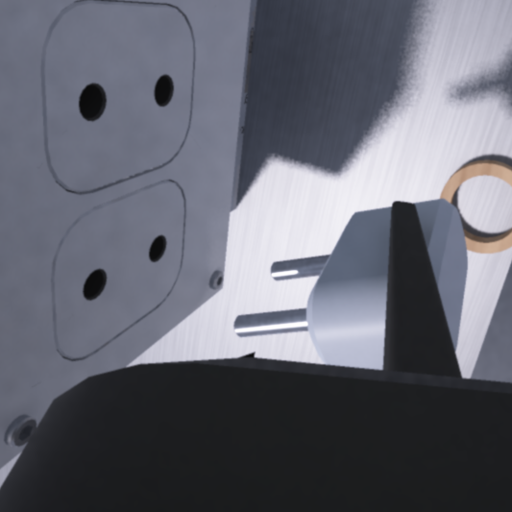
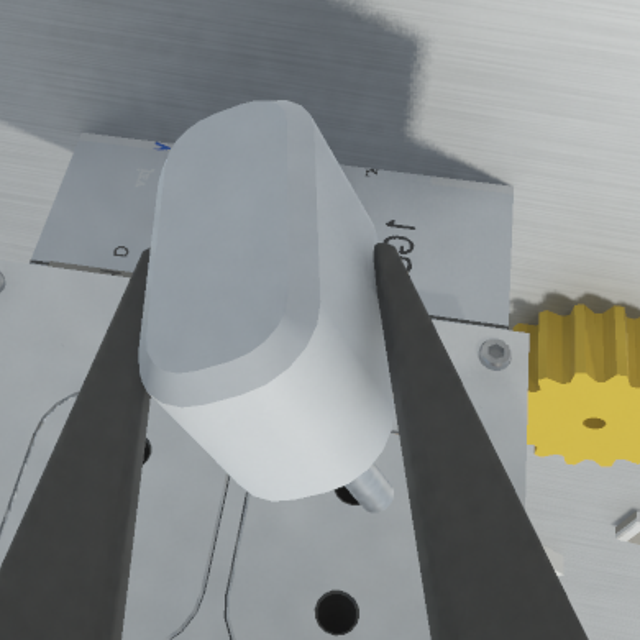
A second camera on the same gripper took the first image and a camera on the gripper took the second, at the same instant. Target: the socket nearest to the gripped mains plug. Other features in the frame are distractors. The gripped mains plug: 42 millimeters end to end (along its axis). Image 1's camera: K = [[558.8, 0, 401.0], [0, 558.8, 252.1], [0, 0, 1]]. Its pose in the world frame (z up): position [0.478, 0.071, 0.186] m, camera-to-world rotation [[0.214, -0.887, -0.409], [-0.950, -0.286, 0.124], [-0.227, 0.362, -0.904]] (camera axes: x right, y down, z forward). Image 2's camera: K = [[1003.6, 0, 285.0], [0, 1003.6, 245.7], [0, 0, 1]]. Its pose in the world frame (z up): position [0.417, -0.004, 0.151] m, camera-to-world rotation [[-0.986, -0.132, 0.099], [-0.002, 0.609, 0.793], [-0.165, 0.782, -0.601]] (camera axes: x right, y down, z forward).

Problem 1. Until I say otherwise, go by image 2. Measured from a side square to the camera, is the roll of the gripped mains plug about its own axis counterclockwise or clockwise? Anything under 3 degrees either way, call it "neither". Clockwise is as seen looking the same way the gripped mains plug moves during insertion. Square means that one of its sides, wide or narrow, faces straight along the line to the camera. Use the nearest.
Clockwise
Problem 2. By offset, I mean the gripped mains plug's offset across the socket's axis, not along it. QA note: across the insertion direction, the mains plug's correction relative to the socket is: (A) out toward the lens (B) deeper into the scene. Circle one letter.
A
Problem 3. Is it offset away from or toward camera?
Away
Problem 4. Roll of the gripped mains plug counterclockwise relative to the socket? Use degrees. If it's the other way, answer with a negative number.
+10.9
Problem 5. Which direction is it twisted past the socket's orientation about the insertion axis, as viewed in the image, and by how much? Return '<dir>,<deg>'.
counterclockwise,10.9
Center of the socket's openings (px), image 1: [128, 265]
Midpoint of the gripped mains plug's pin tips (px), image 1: [257, 297]
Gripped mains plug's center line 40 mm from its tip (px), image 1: [444, 275]
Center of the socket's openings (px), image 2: [345, 546]
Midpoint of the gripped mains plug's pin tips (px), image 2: [373, 430]
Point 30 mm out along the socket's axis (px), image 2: [358, 454]
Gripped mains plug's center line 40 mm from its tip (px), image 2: [229, 235]
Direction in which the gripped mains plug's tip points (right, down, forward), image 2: [0.42, 0.61, 0.67]
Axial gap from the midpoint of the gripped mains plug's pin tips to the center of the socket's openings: 0.0259 m
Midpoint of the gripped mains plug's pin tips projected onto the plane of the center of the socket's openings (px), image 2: [360, 511]
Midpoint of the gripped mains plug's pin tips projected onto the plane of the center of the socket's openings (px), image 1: [146, 261]
